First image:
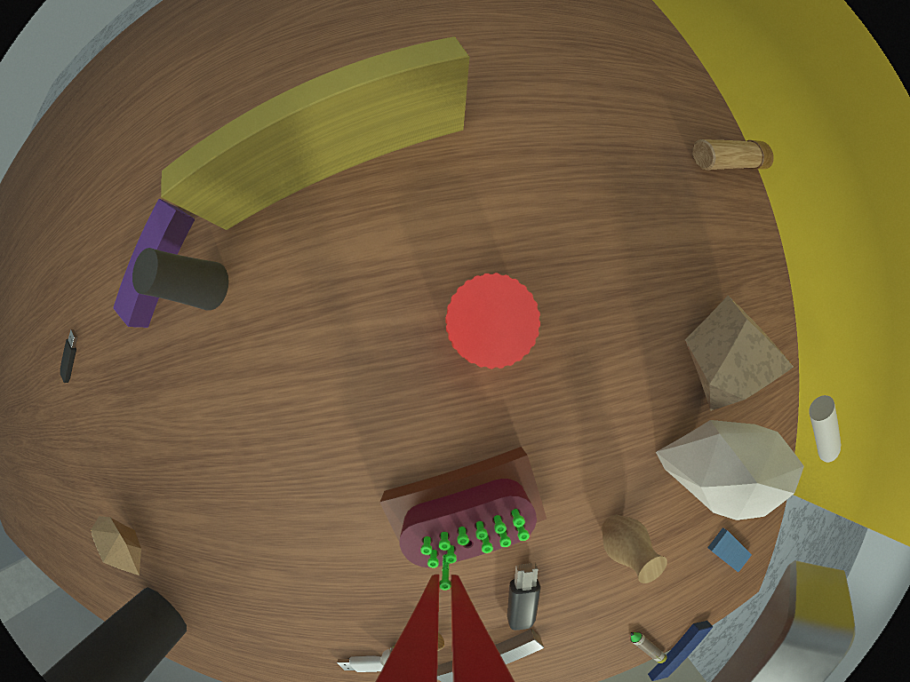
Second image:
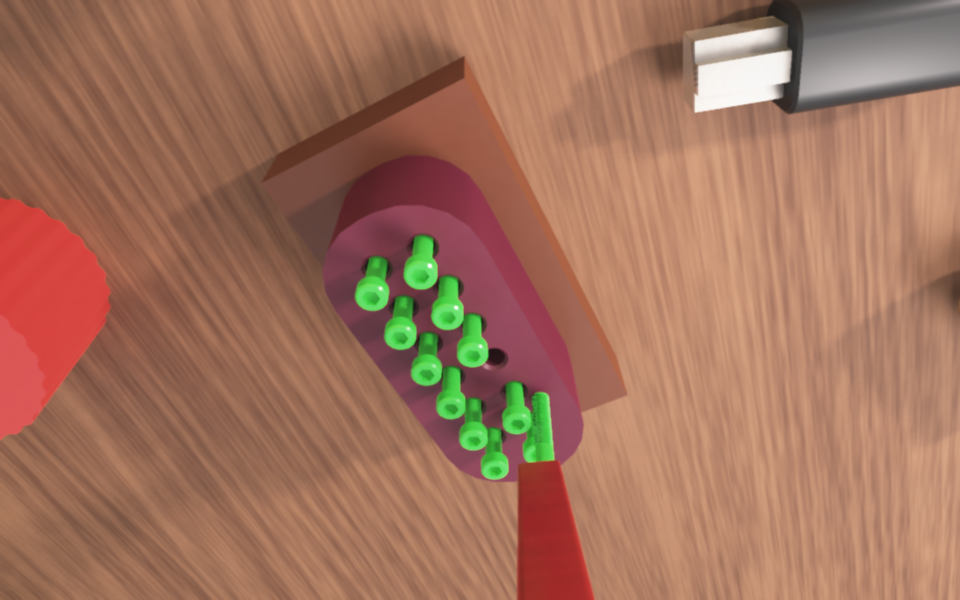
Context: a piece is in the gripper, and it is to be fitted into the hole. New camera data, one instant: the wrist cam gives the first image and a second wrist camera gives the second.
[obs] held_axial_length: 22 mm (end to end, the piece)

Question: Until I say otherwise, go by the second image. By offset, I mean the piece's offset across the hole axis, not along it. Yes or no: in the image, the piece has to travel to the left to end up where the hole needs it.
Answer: Yes
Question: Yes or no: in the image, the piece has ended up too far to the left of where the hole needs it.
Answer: No
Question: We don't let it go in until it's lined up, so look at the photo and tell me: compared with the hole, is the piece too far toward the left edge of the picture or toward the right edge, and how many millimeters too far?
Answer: Toward the right edge, 7.3 mm
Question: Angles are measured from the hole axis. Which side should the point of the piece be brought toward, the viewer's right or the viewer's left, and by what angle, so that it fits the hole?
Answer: The viewer's left, 2°
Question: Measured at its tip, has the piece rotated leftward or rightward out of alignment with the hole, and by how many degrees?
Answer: Rightward, 2°
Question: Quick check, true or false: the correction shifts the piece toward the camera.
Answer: True
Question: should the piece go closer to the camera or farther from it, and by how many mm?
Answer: closer to the camera, 9.5 mm
